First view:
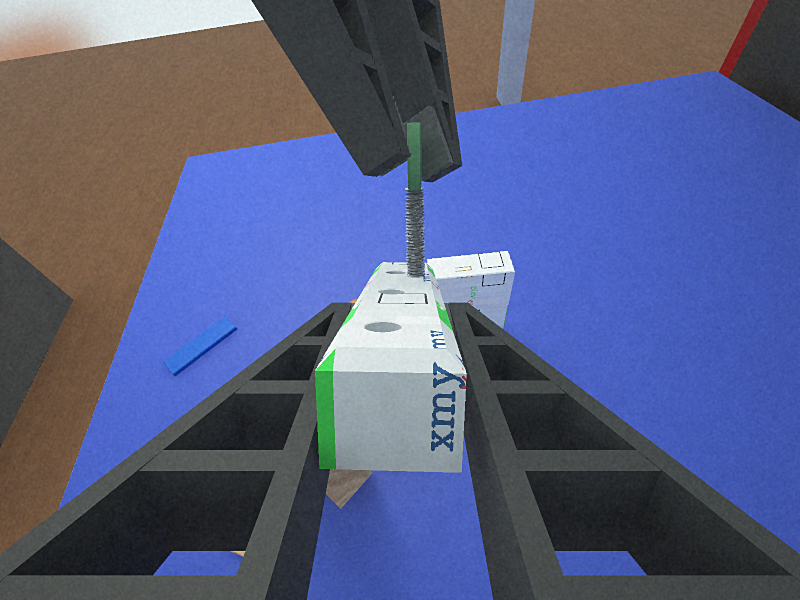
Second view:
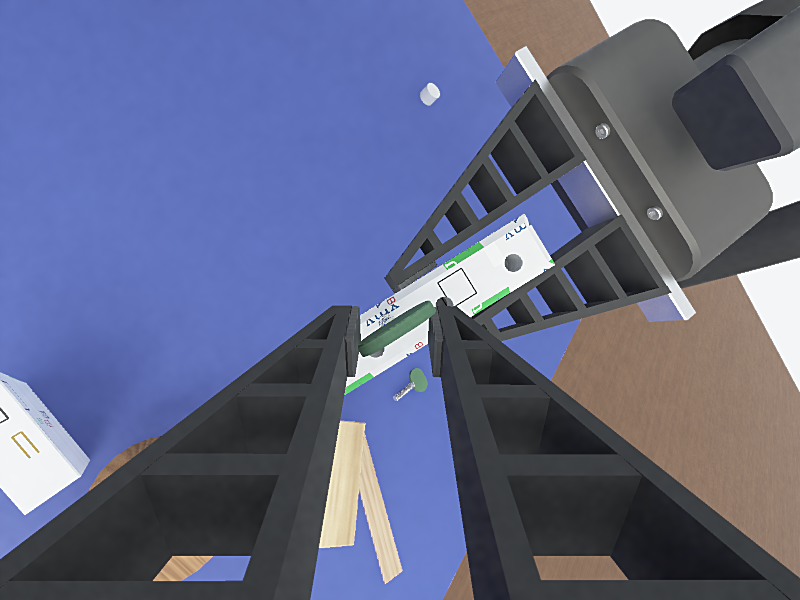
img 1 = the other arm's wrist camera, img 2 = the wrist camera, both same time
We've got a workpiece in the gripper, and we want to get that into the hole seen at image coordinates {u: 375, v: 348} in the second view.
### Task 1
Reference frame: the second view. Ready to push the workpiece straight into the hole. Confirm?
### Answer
Not yet. Tilt the workpiece's tail end 6° to the left, pivoting on its tip. Move the workpiece 3.4 mm to the left and 8.5 mm toward the bottom of the picture. Then slide it straight in.

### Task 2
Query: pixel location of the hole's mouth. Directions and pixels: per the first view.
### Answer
(396, 272)

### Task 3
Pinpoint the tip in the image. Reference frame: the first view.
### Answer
(415, 275)

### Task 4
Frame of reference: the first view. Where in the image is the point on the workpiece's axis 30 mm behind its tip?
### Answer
(414, 154)

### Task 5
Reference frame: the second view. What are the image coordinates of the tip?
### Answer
(386, 322)

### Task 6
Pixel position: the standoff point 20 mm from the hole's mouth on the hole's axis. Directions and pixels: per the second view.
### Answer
(371, 359)

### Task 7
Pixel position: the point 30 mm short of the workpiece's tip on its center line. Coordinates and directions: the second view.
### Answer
(396, 328)

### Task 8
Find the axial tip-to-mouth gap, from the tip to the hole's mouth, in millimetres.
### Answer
0.4 mm

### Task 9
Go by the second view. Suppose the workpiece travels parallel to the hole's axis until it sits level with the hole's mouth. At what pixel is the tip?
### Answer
(386, 321)

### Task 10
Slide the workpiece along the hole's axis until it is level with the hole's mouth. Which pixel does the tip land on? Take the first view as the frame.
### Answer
(415, 277)
